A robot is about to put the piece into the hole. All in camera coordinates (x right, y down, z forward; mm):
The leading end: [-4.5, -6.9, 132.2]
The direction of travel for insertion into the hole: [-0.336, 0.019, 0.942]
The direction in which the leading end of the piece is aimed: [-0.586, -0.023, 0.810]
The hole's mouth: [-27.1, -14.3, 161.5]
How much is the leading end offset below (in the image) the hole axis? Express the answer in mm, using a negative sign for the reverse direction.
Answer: +8.0

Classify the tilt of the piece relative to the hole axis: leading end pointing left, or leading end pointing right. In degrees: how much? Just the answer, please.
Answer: 16° left

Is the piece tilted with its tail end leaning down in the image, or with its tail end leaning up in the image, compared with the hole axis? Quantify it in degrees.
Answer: 2° down

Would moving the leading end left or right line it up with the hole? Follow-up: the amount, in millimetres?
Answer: 11.5 mm left
